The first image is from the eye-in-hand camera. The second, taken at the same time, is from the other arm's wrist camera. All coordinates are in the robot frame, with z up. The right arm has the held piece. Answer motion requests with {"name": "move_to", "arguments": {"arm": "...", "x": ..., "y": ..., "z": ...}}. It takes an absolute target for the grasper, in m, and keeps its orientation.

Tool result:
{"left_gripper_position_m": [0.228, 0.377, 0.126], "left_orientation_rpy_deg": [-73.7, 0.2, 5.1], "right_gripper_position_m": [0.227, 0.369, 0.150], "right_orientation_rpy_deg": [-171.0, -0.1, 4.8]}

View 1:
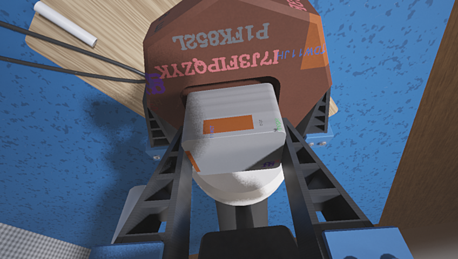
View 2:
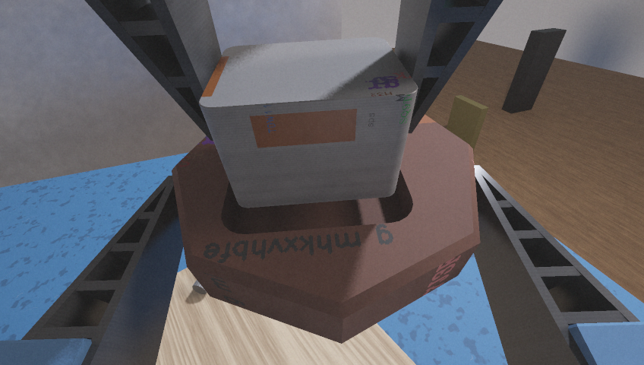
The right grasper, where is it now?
[0.227, 0.369, 0.150]

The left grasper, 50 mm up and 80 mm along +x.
{"name": "move_to", "arguments": {"arm": "left", "x": 0.308, "y": 0.377, "z": 0.176}}
